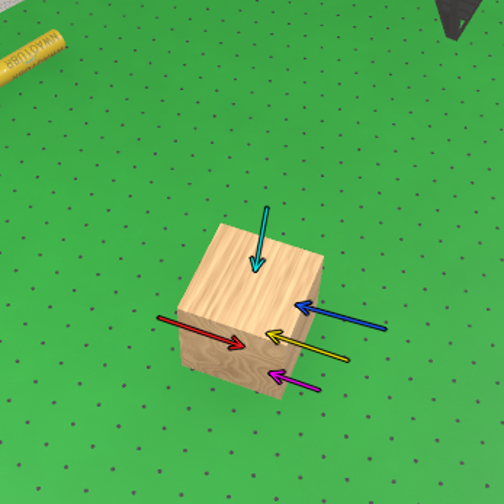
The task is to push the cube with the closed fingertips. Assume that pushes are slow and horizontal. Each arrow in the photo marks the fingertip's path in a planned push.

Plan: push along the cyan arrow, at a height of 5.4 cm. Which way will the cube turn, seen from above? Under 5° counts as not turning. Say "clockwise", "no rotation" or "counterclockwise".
no rotation

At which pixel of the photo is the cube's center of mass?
(251, 312)

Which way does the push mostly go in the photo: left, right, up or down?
down
